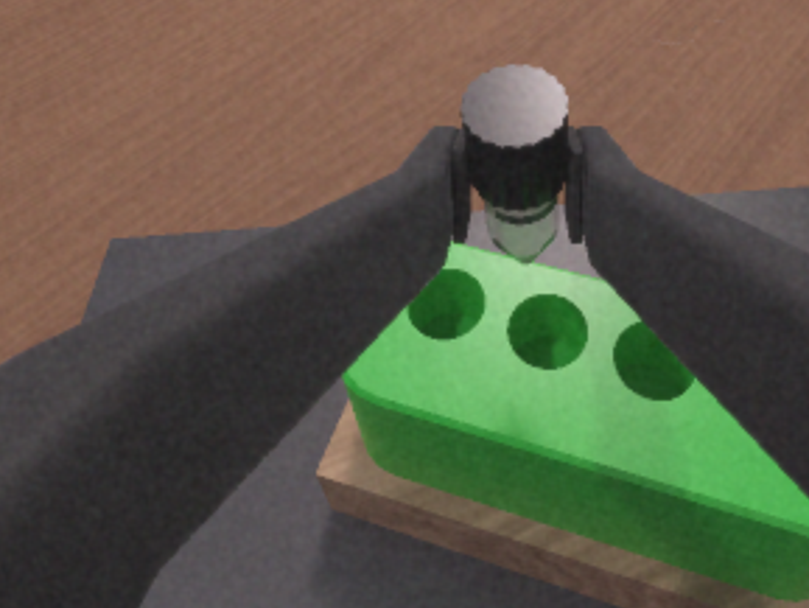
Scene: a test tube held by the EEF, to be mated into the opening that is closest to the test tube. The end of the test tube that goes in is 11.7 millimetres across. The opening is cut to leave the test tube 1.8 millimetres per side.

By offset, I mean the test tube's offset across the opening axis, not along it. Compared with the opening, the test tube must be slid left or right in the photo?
Right

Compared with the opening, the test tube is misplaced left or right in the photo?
Left

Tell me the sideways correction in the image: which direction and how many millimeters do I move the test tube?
Right, 4.4 mm

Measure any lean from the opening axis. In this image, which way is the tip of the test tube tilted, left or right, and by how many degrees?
Right, 2 degrees

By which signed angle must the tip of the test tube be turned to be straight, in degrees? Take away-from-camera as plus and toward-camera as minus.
-3°

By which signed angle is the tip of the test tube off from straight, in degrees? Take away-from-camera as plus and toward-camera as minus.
+3°

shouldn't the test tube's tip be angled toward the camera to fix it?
yes
